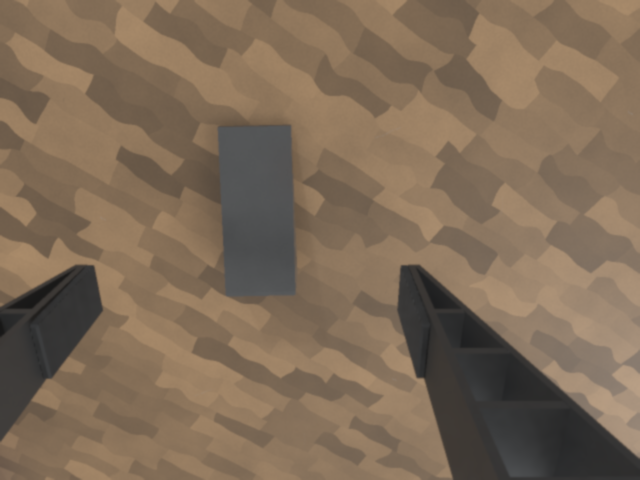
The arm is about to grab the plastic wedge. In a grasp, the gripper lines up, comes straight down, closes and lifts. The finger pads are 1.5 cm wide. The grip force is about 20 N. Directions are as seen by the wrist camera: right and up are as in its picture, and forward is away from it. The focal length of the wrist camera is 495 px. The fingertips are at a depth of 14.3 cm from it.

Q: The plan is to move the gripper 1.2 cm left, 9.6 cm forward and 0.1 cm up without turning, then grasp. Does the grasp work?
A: Yes.

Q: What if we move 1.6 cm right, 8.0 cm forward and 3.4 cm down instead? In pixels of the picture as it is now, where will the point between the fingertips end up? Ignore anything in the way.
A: (311, 346)

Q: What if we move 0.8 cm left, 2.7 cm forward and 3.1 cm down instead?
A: (237, 372)

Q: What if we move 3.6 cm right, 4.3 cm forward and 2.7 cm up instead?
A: (362, 205)

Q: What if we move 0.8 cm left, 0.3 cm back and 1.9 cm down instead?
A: (219, 357)

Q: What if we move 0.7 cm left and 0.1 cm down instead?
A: (225, 289)

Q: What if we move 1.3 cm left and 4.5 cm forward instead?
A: (233, 276)

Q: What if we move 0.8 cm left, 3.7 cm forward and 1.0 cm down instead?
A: (242, 305)

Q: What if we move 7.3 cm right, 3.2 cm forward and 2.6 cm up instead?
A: (469, 205)
